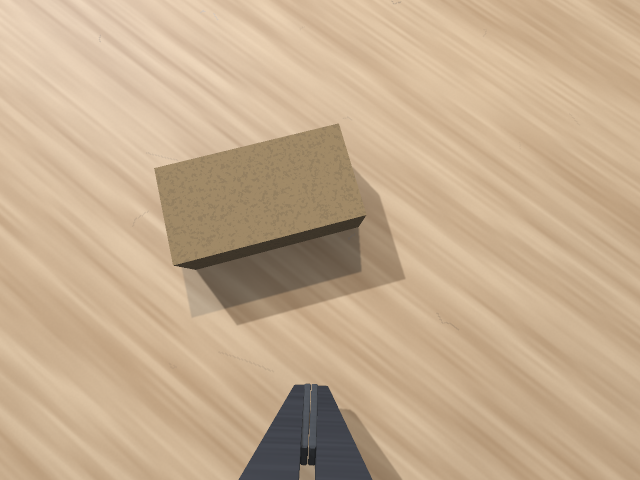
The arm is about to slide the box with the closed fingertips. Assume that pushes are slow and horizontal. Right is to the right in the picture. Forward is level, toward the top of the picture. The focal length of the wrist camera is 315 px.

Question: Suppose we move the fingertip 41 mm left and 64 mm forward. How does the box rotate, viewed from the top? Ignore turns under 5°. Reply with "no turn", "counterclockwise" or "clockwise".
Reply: clockwise
